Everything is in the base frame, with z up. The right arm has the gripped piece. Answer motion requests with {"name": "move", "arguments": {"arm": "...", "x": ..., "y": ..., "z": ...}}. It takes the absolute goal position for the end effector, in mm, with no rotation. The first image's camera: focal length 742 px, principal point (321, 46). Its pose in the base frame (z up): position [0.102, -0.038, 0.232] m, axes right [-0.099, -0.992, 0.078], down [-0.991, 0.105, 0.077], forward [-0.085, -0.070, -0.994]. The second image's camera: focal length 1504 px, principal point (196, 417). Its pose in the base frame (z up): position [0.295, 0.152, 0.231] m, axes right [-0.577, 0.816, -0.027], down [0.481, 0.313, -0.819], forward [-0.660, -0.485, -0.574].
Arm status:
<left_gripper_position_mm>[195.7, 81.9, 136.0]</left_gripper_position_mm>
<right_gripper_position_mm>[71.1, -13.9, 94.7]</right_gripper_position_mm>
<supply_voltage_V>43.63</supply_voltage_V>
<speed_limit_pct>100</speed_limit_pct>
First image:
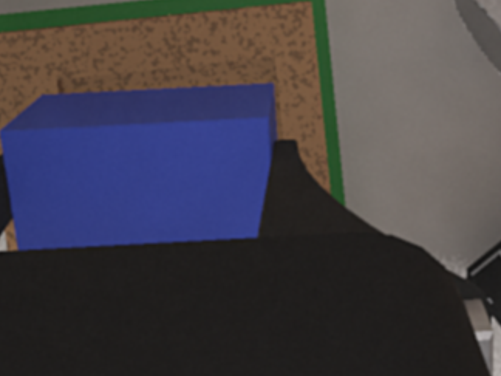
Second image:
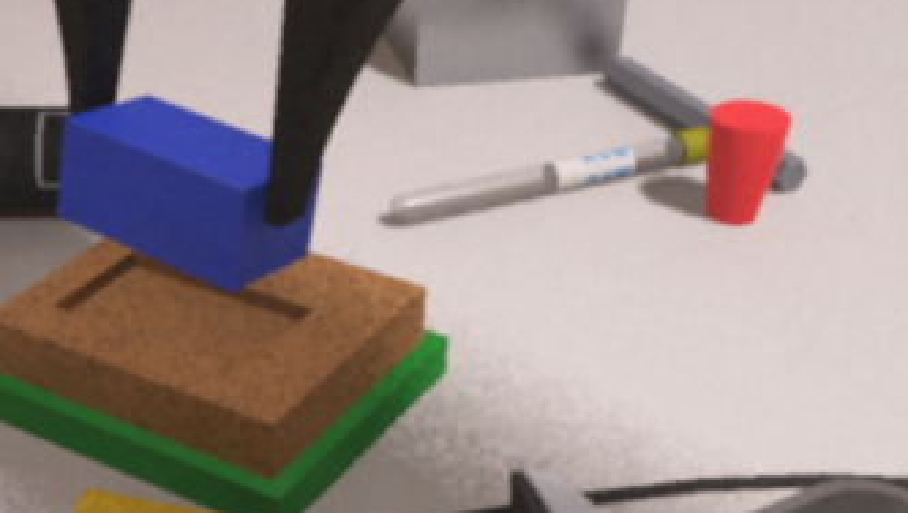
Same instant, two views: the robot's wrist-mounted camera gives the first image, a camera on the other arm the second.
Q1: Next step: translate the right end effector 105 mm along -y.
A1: {"name": "move", "arguments": {"arm": "right", "x": 71.1, "y": -118.9, "z": 94.7}}

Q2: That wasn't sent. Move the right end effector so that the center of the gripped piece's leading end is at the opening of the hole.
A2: {"name": "move", "arguments": {"arm": "right", "x": 71.8, "y": -13.9, "z": 78.0}}
